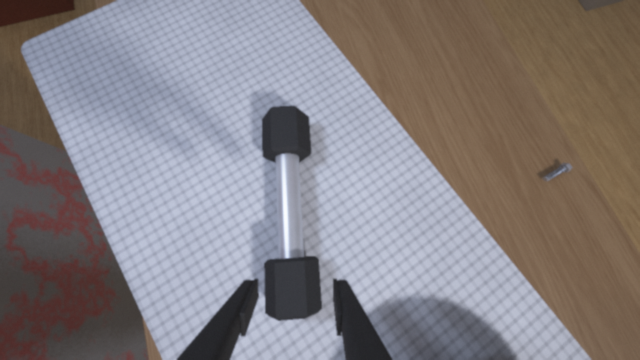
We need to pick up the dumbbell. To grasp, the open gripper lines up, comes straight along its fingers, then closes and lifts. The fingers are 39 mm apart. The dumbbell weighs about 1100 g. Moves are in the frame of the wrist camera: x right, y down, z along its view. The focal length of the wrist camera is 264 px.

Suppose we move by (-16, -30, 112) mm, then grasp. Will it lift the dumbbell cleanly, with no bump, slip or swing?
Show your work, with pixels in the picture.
Open fingertips: (268, 207) and (309, 207)
Their height above the table: 32 mm
Way in: clear.
The fingers overlap it by 5 mm from their tips.
They meet a corner or a slope.
That's too steep for friction to hold.
Answer: No

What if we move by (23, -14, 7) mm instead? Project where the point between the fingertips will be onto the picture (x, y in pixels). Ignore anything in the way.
(338, 256)

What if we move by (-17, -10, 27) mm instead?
(273, 253)

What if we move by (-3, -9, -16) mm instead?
(286, 281)

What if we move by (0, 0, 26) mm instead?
(299, 270)
